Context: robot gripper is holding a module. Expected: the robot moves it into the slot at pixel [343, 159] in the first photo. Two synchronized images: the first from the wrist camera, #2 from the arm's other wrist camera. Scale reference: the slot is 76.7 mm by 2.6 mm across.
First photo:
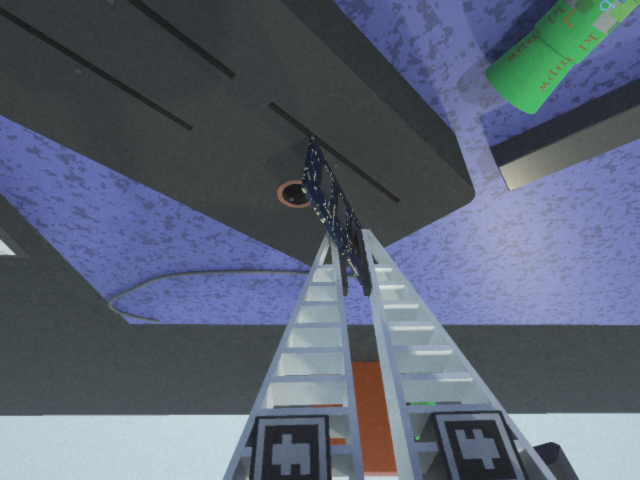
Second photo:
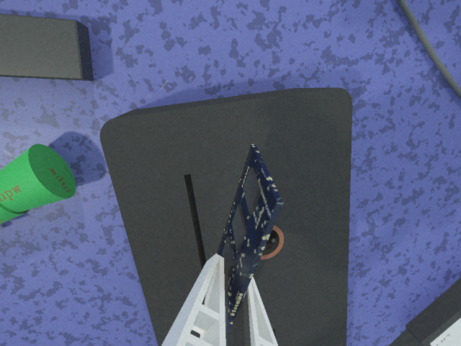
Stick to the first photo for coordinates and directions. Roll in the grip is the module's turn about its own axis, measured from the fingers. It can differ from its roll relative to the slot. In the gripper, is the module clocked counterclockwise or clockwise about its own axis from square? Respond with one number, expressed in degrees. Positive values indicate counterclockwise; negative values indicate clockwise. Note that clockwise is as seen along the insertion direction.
27
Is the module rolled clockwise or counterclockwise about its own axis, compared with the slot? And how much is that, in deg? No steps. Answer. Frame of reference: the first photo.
Clockwise, 20°
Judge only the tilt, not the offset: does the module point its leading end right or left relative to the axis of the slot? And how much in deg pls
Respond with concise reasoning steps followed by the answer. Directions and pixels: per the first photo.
Leading end at (350, 207)
30 mm back along its center line: (349, 256)
If it were straight, that would be at (354, 265)
The difference has a component of 3.7 px left
At about 2.58 px/mm, that's 3.7 / 2.58 = 1.4 mm
Its rear end leans asin(1.4 / 30) = 3° that way, so its leading end points right
Final answer: Right, 3°
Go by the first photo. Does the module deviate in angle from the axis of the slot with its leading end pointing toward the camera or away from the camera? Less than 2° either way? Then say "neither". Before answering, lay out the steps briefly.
Leading end at (350, 207)
30 mm back along its center line: (349, 256)
If it were straight, that would be at (354, 265)
The difference has a component of 8.3 px toward the camera
At about 1.38 px/mm, that's 8.3 / 1.38 = 6.0 mm
Its rear end leans asin(6.0 / 30) = 12° that way, so its leading end points away from the camera
Final answer: Away
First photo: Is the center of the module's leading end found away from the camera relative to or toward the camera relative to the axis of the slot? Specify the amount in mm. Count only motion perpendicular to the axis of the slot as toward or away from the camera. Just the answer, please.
Away, 19.4 mm
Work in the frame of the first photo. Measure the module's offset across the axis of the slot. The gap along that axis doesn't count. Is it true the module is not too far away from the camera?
No
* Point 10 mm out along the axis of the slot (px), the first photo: (344, 176)
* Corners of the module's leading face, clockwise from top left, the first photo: (311, 140), (315, 138), (379, 260), (376, 260)
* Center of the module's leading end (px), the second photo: (226, 230)
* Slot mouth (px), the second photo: (202, 255)
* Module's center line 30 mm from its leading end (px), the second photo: (234, 297)
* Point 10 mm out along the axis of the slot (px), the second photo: (203, 269)
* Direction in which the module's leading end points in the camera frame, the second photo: [-0.10, -0.48, 0.87]
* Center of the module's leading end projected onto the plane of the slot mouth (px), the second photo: (222, 219)
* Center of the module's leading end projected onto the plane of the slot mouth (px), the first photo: (348, 191)
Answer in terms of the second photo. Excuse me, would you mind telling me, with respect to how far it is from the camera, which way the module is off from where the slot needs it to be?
Too near the camera
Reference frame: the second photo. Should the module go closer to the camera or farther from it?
Farther
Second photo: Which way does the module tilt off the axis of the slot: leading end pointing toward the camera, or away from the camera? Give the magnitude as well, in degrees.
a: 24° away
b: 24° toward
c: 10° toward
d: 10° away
c
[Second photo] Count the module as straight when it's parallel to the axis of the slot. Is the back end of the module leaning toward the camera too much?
No
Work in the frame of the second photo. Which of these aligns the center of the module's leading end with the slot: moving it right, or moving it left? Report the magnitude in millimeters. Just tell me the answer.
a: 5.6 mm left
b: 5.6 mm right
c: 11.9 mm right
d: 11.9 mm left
d
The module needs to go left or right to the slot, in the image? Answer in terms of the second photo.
Left
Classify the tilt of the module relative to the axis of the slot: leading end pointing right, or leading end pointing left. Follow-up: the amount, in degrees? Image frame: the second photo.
Right, 6°
